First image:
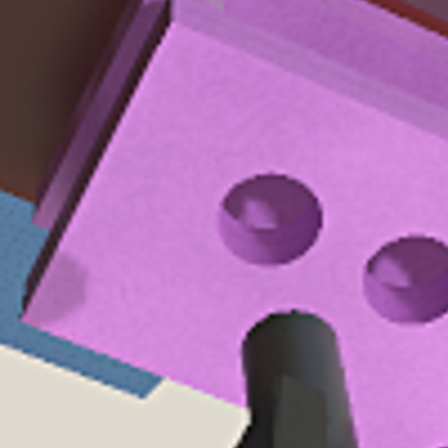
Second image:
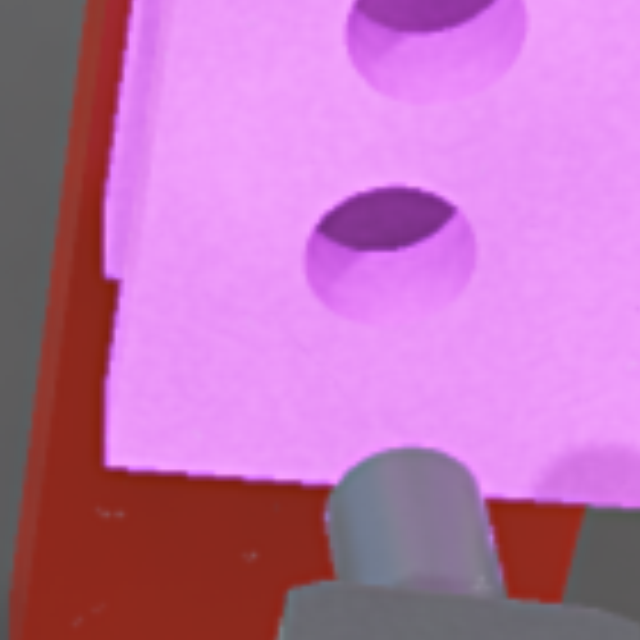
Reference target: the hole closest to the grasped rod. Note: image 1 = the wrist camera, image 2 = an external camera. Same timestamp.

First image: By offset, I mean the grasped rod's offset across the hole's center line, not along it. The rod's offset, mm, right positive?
0.7 mm
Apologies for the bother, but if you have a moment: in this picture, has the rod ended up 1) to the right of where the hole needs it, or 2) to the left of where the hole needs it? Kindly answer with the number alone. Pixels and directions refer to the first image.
1
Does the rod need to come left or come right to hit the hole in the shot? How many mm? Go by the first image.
Left, 0.7 mm
